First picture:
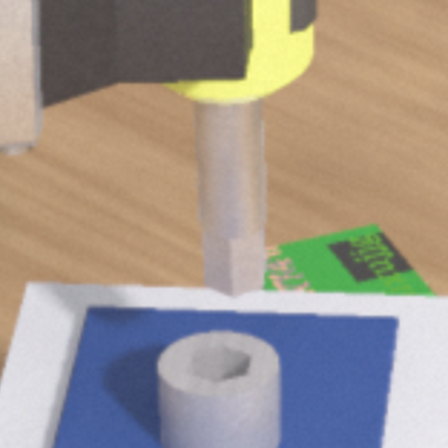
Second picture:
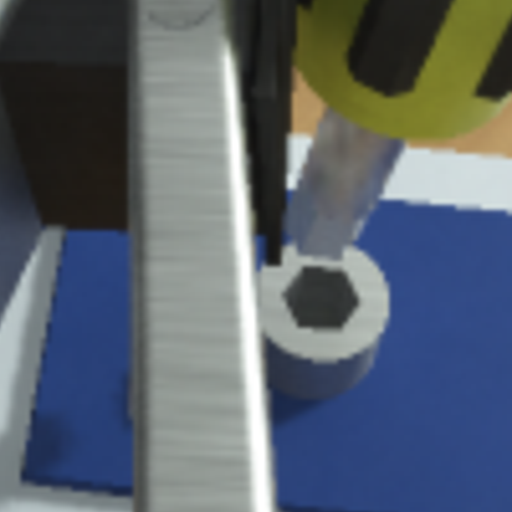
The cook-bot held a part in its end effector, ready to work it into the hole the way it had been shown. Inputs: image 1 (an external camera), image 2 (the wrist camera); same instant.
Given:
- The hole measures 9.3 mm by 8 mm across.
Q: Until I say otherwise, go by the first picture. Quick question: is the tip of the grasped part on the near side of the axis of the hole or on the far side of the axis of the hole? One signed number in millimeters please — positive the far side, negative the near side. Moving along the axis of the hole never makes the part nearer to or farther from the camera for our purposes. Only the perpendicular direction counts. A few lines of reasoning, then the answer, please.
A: The first picture: lower end at (235, 280), hole at (218, 363)
The second picture: lower end at (319, 229), hole at (321, 298)
Let g be the gap along the axis, d the offset away from the first picture's camera, and s the offset to the right in the first picture
s ≈ 2.4 mm
In the first picture it looks 10.8 mm out along the axis: 0.84 g + 0.54 d = 10.8
In the second picture it looks -1.8 mm across the axis (right is positive): -0.97 d - 0.24 s = -1.8
Solving: g = 12.0 mm, d = 1.3 mm
Answer: 1.3

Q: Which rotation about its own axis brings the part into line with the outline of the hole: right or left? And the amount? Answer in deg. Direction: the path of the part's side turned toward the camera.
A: 1° left

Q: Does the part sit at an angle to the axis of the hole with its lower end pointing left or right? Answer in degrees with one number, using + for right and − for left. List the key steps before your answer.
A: Lower end at (235, 280)
20 mm back along its center line: (230, 156)
If it were straight, that would be at (232, 146)
The difference has a component of 2.1 px left
At about 7.89 px/mm, that's 2.1 / 7.89 = 0.3 mm
Its tail end leans asin(0.3 / 20) = 1° that way, so its lower end points right
Answer: 1

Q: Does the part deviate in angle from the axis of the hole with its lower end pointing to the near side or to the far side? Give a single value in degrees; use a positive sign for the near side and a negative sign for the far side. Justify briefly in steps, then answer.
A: Lower end at (235, 280)
20 mm back along its center line: (230, 156)
If it were straight, that would be at (232, 146)
The difference has a component of 8.6 px to the near side
At about 3.9 px/mm, that's 8.6 / 3.9 = 2.2 mm
Its tail end leans asin(2.2 / 20) = 6° that way, so its lower end points to the far side
Answer: -6

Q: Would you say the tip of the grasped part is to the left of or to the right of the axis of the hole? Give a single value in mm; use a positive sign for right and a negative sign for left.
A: 2.4
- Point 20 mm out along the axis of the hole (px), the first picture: (215, 232)
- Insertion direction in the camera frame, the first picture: [-0.03, 0.85, 0.52]
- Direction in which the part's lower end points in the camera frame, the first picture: [-0.02, 0.79, 0.61]
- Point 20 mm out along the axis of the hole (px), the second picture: (341, 212)
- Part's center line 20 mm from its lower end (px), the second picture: (362, 134)
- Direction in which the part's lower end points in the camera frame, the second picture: [-0.12, 0.56, 0.82]
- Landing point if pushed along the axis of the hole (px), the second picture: (309, 279)
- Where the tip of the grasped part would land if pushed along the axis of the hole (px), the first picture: (237, 357)
